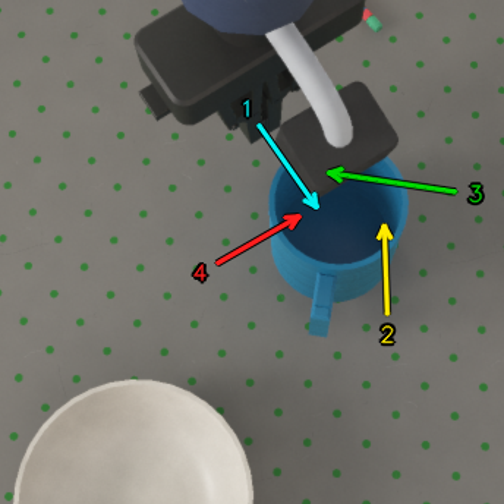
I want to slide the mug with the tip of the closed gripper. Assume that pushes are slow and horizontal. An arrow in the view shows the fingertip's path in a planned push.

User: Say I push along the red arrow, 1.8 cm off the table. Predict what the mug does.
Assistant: It slides, and turns clockwise by about 45° (seen from above).
